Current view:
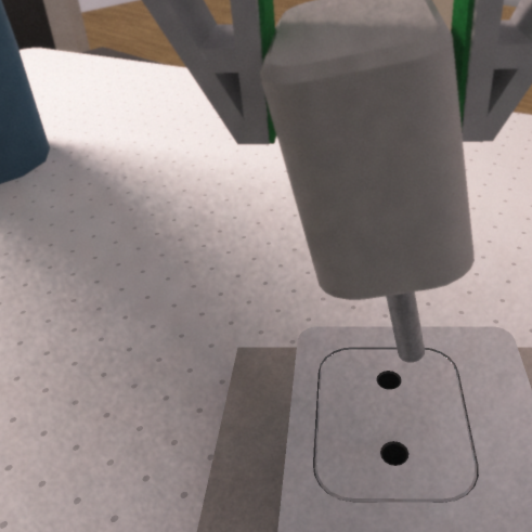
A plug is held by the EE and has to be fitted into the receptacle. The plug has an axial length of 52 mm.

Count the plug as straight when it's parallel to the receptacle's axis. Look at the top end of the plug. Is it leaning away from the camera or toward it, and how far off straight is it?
Toward the camera, 2 degrees

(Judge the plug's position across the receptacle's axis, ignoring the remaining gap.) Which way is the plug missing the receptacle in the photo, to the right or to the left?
It's missing it to the right.

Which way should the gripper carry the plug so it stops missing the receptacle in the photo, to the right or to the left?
It should carry it to the left.

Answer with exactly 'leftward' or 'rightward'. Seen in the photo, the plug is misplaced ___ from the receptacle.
rightward

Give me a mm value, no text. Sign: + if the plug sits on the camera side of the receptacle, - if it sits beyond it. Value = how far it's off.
4.2

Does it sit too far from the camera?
No.

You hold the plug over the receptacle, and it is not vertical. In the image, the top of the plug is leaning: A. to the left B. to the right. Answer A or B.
A

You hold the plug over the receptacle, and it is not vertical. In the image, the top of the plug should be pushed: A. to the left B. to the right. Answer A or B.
B

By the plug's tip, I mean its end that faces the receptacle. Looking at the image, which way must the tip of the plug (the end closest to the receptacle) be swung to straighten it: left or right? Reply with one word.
left
